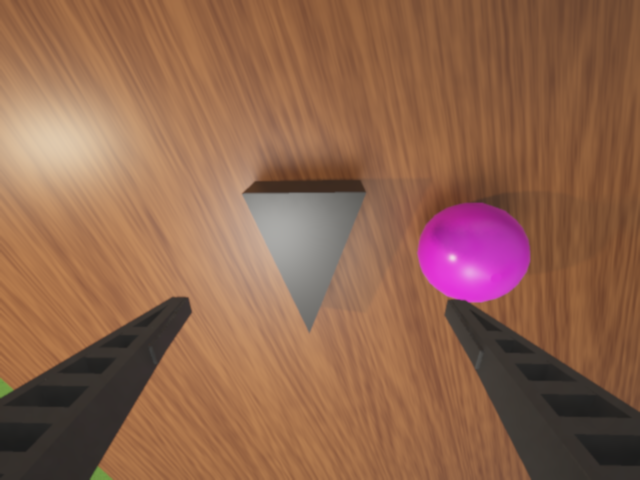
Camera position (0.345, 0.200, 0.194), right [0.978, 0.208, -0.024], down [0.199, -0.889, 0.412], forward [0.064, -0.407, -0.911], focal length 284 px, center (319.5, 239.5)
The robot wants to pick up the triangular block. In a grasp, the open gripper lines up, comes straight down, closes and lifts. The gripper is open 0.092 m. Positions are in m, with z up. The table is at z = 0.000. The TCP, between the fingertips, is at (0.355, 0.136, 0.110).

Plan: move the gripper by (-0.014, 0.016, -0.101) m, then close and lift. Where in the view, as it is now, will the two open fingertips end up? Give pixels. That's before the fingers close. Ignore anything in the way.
(236, 187) and (375, 187)

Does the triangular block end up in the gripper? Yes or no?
Yes
